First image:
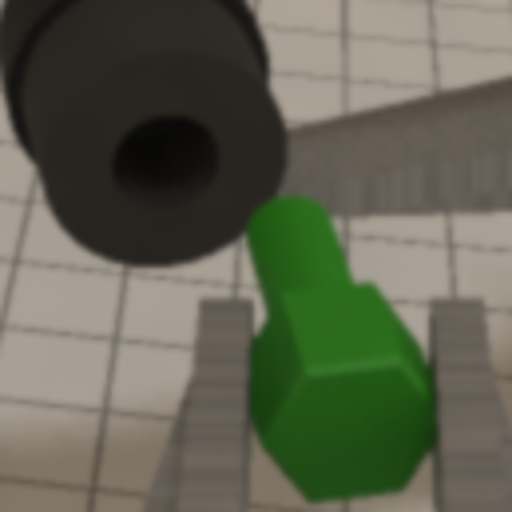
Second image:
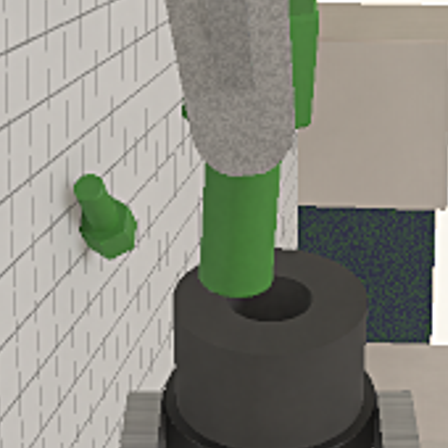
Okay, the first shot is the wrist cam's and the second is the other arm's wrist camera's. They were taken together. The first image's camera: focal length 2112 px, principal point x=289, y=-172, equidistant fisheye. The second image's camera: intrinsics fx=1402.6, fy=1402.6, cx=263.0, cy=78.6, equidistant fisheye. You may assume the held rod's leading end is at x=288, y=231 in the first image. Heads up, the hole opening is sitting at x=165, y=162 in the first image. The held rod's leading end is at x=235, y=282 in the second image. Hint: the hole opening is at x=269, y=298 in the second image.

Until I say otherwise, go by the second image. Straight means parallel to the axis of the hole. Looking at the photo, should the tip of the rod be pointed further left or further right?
It should be pointed further right.
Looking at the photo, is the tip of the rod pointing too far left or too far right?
It's pointing too far left.
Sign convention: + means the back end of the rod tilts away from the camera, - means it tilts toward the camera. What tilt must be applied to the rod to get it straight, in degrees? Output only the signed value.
-4
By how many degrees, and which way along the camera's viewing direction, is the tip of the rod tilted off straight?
4° toward the camera
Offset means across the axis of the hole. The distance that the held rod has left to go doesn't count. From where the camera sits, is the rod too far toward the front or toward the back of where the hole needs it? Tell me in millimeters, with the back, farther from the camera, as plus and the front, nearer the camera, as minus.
-9.1 mm
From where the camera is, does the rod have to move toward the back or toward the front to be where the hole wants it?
back
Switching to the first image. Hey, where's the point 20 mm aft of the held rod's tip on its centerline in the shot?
x=330, y=357
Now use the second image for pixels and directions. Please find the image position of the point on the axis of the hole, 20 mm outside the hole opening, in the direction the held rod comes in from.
x=270, y=139
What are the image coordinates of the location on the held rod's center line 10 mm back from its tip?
x=240, y=195
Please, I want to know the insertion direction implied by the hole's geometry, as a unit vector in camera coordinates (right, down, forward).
[0.00, 0.91, 0.41]
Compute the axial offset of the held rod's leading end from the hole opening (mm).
7.9
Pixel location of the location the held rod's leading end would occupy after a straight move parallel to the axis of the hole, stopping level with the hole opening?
x=236, y=344
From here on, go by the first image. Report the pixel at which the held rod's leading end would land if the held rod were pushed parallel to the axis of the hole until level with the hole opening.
x=268, y=183
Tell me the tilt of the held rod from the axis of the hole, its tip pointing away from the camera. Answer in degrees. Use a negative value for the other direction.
5
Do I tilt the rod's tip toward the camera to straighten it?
Yes.
